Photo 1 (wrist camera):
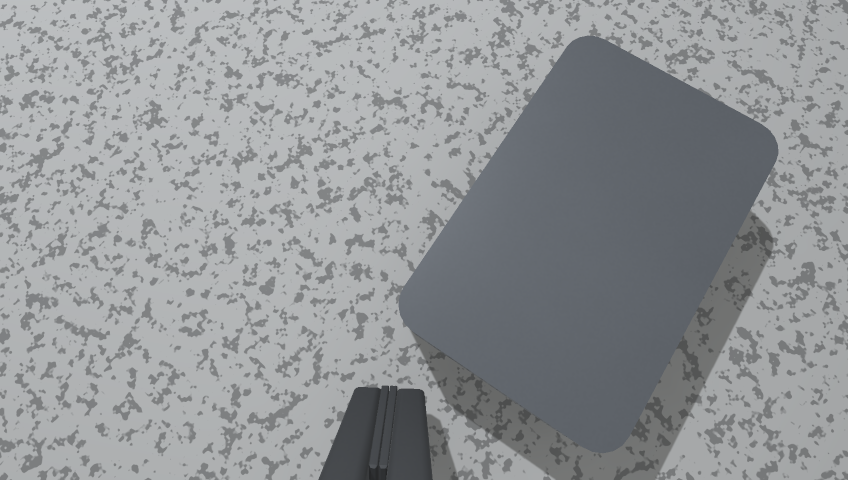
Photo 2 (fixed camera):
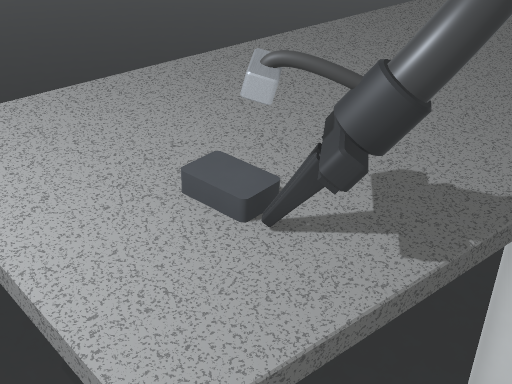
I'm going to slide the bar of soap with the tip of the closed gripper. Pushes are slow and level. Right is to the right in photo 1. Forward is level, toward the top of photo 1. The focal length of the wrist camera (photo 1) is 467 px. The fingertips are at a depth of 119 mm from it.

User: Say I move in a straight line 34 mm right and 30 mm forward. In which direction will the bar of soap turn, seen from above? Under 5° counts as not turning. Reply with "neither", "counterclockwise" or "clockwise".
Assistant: neither

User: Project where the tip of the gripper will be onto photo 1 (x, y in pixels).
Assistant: [517, 284]
